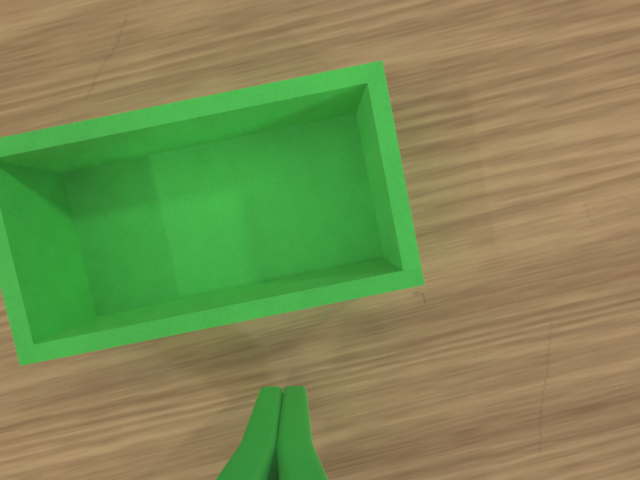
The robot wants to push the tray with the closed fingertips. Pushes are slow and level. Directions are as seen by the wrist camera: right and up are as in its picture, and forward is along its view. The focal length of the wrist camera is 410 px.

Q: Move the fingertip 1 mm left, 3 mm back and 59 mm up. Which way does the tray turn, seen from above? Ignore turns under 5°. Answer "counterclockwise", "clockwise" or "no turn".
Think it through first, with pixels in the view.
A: The push goes from (283, 409) to (279, 193).
In the view, it goes mostly up.
The center of mass is at (217, 216).
The push's line passes right of the center of mass.
Pushing up, right of the center of mass, turns it counterclockwise.
Answer: counterclockwise
